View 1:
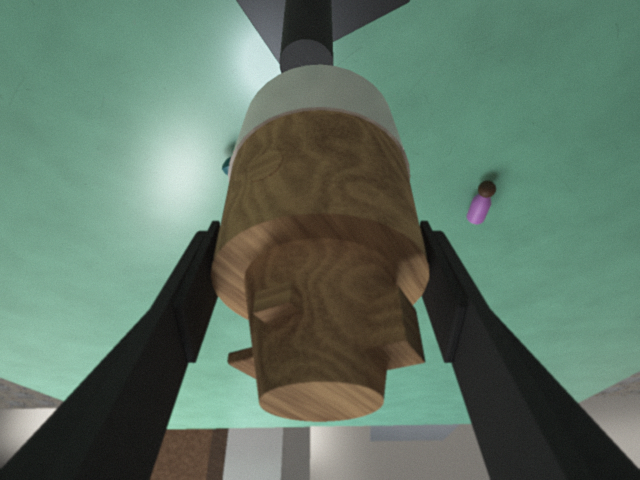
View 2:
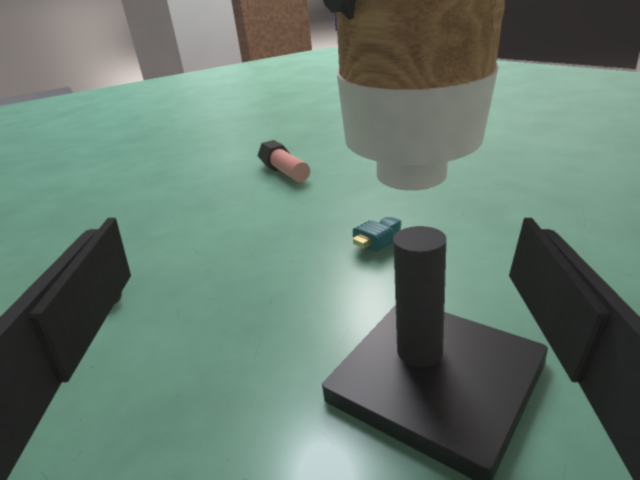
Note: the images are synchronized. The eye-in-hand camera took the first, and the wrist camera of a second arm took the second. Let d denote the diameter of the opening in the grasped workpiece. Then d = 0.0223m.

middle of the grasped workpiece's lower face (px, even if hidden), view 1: (318, 110)
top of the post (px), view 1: (306, 65)
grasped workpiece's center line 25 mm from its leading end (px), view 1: (319, 158)
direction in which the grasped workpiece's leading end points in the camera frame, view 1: [-0.01, -0.77, 0.63]
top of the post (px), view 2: (419, 238)
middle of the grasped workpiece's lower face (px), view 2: (411, 175)
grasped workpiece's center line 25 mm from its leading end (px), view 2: (413, 106)
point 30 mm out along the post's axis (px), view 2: (419, 166)
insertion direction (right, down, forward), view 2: [0.10, 0.87, 0.48]
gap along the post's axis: 28.1 mm
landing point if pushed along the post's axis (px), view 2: (411, 242)
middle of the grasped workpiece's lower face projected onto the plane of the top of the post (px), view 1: (318, 62)
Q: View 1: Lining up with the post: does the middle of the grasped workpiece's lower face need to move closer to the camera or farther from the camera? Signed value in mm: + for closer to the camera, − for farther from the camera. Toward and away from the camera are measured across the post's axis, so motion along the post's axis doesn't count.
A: -1.7
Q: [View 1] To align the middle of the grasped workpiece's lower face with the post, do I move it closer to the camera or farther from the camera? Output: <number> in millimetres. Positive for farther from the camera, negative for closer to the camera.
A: +1.7
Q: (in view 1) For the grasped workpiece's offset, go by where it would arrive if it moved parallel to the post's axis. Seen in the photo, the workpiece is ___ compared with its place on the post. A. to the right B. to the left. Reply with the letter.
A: A
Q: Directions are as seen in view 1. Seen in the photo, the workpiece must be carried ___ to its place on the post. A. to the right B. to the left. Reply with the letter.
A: B
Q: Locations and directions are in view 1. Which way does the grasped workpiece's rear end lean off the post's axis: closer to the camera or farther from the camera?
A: closer
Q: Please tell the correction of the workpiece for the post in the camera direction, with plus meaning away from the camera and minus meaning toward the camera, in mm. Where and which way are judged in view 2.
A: +3.9 mm
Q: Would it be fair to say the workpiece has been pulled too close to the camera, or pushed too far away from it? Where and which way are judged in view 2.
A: pulled
